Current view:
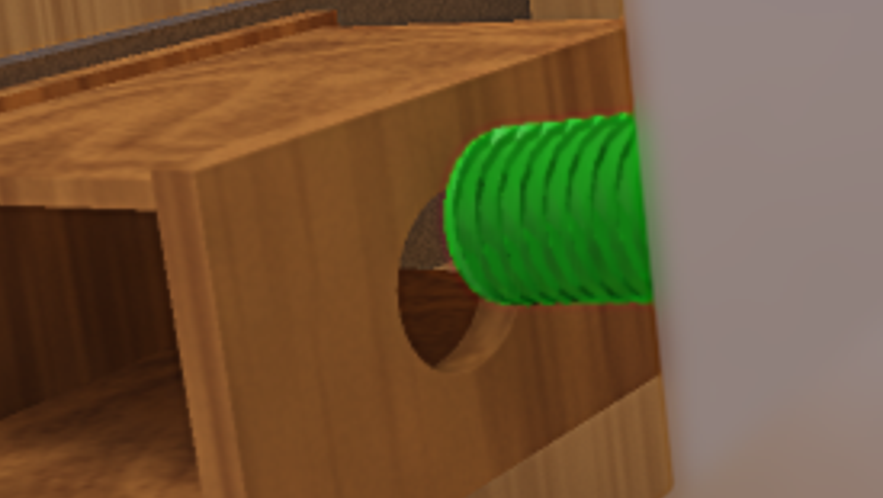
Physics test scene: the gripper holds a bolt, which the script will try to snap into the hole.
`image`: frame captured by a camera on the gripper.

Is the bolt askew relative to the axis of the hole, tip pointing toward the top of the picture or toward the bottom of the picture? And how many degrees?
4° down
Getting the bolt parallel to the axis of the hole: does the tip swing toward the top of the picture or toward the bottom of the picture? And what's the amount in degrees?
4° up
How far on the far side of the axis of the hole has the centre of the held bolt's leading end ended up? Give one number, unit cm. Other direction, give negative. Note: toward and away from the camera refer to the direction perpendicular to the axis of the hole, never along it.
0.0
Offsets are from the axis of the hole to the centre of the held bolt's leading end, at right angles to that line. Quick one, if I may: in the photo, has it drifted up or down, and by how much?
Up, 7 mm
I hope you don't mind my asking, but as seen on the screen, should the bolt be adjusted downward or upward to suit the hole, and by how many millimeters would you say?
Downward, 7 mm
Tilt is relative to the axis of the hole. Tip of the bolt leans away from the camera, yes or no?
Yes
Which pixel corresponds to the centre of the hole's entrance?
[462, 278]
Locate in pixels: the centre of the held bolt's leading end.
[505, 215]
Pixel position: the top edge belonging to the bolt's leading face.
[508, 133]
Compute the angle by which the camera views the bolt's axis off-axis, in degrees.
45
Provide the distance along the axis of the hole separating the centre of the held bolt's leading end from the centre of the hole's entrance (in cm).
0.5
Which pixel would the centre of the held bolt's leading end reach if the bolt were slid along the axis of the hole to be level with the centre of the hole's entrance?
[468, 214]
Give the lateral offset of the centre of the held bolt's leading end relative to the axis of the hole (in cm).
0.7
